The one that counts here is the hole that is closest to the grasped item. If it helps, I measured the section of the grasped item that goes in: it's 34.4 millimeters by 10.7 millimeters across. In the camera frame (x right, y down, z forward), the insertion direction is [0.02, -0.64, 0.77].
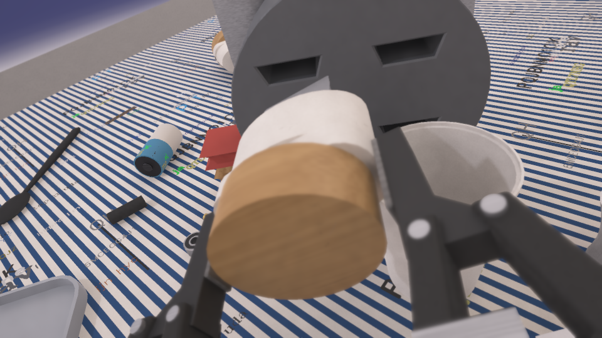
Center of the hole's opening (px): (290, 72)
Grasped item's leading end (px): (301, 101)
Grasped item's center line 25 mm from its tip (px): (300, 131)
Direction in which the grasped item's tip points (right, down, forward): [0.02, -0.64, 0.77]
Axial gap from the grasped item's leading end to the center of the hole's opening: 34.0 mm
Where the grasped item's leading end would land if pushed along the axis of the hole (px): (302, 70)

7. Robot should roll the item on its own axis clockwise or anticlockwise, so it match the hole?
clockwise

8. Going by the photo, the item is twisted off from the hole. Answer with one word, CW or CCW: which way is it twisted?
CCW

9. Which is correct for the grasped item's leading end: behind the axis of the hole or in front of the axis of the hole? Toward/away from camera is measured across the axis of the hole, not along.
In front
